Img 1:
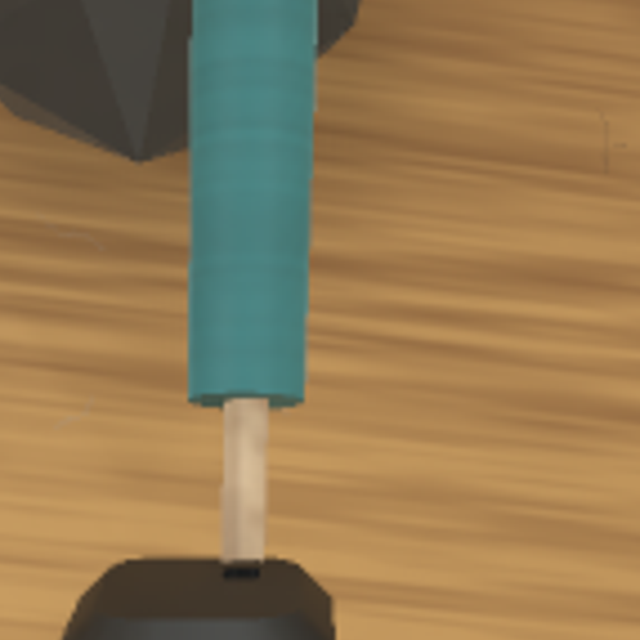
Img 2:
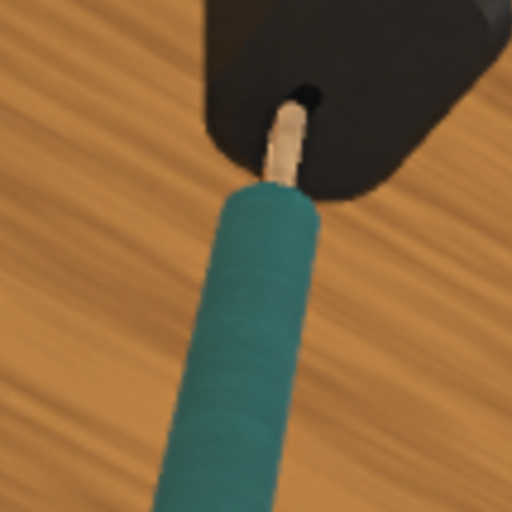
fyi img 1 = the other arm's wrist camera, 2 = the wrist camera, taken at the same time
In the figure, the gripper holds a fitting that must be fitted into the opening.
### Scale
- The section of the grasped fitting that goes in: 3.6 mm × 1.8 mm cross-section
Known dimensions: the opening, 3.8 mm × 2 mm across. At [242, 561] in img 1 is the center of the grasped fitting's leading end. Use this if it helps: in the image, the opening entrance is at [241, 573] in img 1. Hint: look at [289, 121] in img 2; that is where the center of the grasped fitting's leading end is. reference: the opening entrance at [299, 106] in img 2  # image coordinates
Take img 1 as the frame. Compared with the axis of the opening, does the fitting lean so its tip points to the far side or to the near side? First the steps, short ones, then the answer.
If it were straight, the fitting would be seen about 80° from end-on
It's seen about 94° from end-on
Its tail end leans 94 - 80 = 14° to the far side, so its tip points to the near side
So: Near side
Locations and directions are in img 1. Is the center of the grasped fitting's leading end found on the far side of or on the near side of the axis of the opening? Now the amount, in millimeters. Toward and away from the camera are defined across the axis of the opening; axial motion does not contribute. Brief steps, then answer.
Img 1: tip at [242, 561], opening at [241, 573]
Img 2: tip at [289, 121], opening at [299, 106]
Let g be the gap along the axis, d the offset away from img 1's camera, and s the offset to the right in img 1
s ≈ 0.1 mm
In img 1 it looks 0.7 mm out along the axis: 0.98 g + 0.18 d = 0.7
In img 2 it looks -0.6 mm across the axis (right is positive): -0.59 d - 0.81 s = -0.6
Solving: g = 0.6 mm, d = 0.9 mm
So: Far side, 0.9 mm
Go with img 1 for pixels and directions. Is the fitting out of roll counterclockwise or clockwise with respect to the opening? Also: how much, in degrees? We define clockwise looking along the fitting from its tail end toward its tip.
Counterclockwise, 20°
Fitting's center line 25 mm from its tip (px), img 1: [252, 109]
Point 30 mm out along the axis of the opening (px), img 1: [237, 5]
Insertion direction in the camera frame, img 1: [0.00, 0.98, 0.22]
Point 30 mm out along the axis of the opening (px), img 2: [310, 415]
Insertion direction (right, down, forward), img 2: [0.00, -0.67, 0.74]
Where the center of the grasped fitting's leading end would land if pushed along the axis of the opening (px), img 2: [289, 116]
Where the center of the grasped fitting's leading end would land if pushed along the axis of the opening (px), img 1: [242, 570]
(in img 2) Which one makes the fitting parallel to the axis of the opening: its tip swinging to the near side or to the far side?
Far side
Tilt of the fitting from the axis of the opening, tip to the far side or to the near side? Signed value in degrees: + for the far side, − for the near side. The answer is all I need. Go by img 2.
-10
